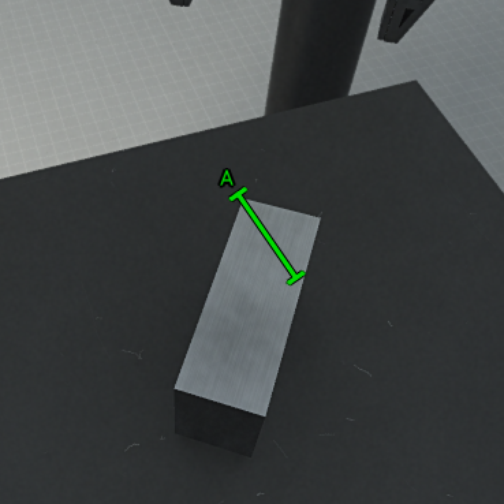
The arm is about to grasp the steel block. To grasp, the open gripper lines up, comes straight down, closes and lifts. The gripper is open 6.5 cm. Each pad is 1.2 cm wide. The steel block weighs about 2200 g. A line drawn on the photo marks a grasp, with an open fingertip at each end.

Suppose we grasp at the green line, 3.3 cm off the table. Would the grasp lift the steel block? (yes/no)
no
